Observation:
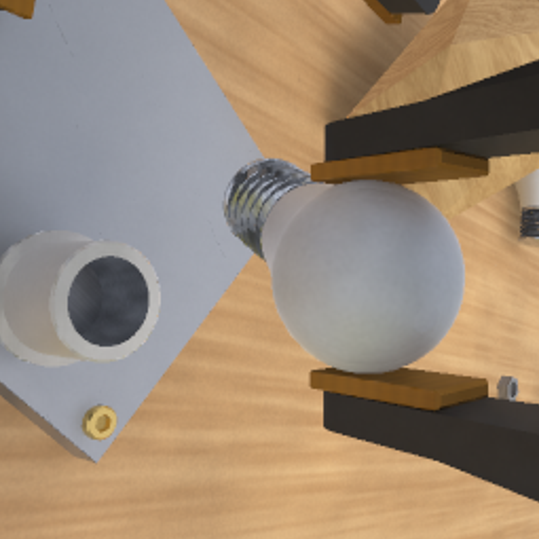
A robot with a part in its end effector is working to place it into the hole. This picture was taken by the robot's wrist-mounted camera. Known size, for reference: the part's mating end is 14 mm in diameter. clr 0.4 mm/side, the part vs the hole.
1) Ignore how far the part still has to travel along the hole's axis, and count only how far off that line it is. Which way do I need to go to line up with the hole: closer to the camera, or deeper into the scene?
Closer to the camera.
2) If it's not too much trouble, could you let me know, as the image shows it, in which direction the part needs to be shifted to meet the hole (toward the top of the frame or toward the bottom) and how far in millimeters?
Toward the bottom of the frame, 15.6 mm
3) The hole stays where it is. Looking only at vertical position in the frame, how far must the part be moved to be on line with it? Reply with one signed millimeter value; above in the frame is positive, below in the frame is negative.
-15.6 mm
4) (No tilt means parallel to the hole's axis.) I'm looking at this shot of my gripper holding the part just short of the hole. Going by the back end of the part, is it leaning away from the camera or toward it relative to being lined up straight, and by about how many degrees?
Toward the camera, 18°
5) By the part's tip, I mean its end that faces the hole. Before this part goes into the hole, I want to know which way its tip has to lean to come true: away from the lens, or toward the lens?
Toward the lens
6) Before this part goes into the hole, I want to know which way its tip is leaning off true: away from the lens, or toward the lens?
Away from the lens
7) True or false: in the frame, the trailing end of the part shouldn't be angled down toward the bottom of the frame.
True
